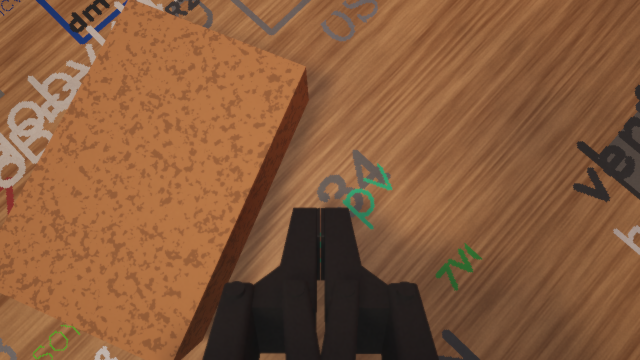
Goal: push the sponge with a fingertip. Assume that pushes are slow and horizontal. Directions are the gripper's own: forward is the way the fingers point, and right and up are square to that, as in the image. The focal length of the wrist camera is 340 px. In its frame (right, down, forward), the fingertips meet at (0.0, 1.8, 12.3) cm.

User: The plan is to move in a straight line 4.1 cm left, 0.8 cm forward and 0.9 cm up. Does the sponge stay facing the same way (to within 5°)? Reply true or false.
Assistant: true

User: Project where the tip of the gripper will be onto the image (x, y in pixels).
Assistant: (209, 197)
